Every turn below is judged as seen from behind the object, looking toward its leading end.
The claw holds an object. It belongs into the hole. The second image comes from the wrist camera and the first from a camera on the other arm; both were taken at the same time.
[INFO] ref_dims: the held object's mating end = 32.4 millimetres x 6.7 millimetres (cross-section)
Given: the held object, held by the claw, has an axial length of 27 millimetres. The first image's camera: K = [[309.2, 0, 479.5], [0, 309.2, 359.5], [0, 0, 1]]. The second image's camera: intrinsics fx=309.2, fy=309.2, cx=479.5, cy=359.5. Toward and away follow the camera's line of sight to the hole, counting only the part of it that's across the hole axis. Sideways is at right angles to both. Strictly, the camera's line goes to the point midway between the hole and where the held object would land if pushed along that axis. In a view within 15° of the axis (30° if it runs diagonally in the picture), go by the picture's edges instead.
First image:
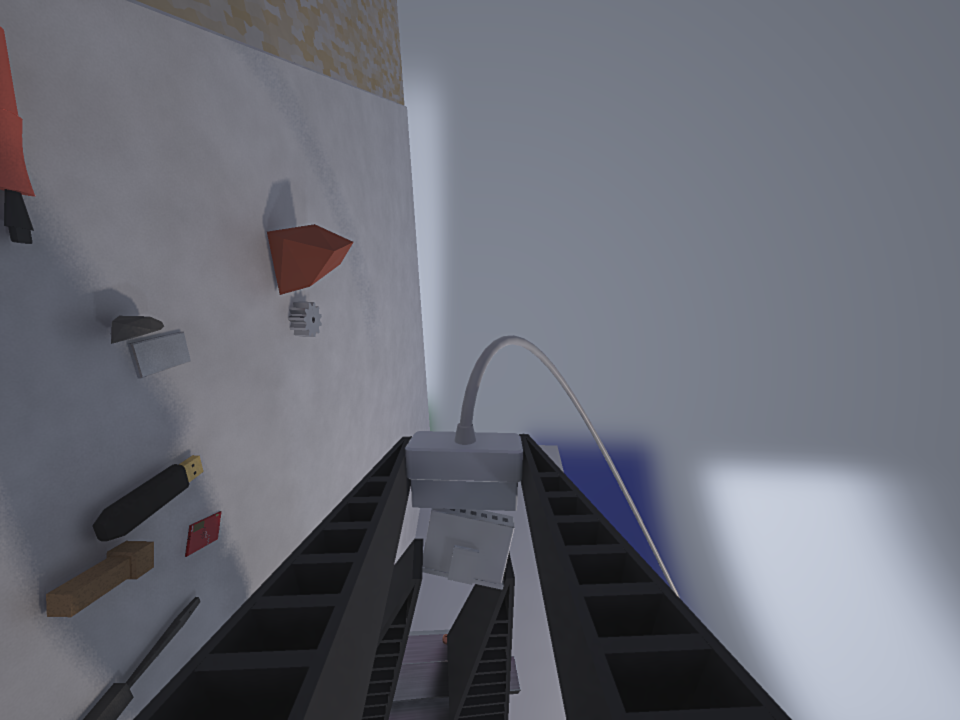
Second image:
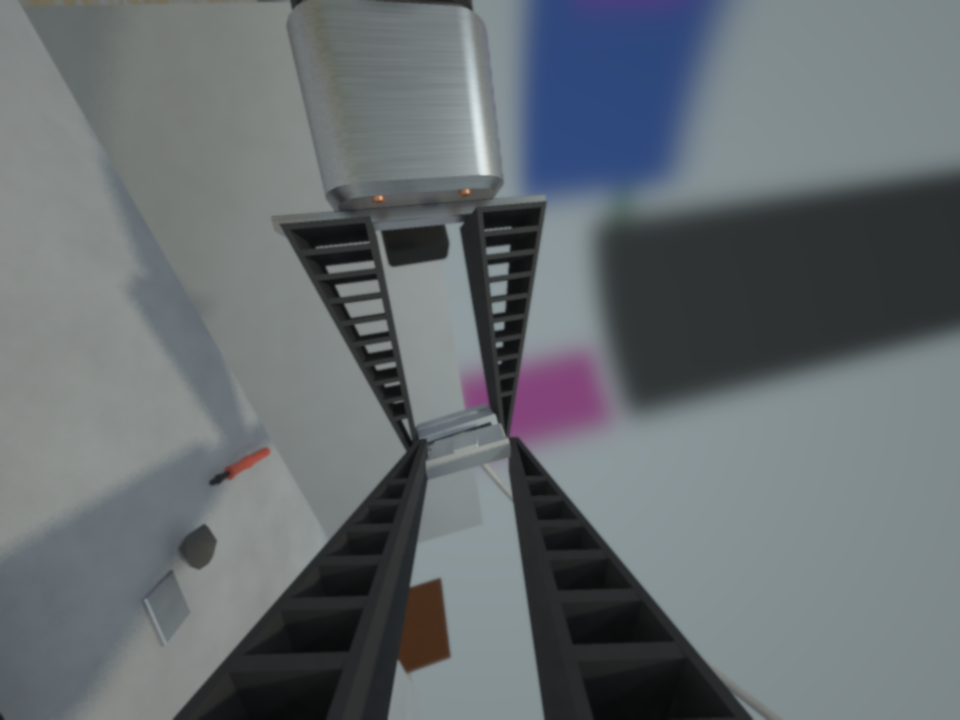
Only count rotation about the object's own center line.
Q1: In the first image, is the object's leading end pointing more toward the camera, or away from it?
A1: Toward

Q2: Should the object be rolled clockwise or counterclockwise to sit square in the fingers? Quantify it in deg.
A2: Clockwise, 15 deg

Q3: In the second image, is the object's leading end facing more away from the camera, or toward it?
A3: Away
